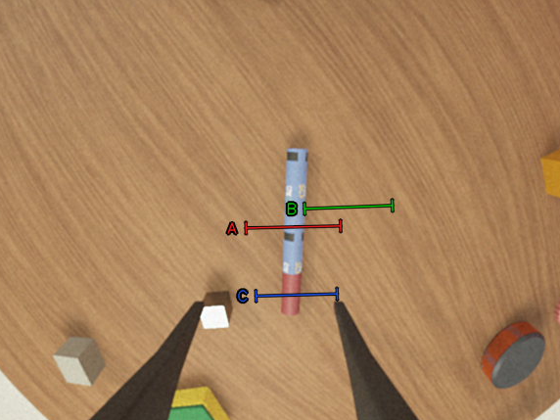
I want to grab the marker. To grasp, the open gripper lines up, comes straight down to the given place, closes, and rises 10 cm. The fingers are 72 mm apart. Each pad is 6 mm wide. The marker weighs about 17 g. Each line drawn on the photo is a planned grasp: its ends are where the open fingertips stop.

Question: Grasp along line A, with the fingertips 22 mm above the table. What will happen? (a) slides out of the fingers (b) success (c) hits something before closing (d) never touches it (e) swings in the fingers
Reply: d
